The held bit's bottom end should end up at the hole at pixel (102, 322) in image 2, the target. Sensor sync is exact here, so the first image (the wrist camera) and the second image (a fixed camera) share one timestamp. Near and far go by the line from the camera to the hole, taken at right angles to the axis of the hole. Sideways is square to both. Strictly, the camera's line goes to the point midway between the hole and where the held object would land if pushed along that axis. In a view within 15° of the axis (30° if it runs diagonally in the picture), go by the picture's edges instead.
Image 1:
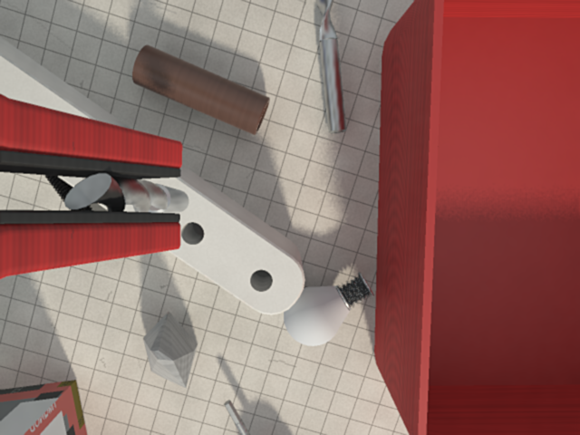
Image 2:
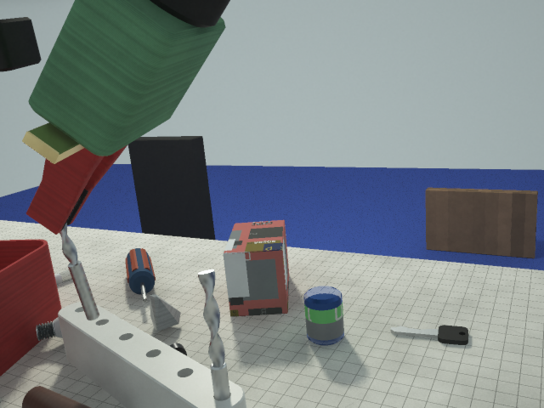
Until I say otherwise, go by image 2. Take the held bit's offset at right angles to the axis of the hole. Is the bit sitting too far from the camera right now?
No

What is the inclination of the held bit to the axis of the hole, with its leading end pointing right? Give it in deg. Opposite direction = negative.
7.3

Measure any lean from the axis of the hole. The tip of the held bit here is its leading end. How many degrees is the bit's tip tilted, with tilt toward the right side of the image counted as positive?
7.3°

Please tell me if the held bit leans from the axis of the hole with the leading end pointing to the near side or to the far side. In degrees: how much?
2.2° to the far side

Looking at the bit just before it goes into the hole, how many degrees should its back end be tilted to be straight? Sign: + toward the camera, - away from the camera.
-2.2°
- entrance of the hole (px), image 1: [192, 233]
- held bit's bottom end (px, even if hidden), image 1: [177, 201]
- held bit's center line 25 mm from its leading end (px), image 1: [163, 199]
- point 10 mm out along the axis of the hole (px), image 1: [186, 238]
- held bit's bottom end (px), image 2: [93, 317]
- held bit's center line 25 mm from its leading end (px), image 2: [80, 281]
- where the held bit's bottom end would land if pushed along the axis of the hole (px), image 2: [96, 332]
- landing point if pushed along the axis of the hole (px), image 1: [184, 198]
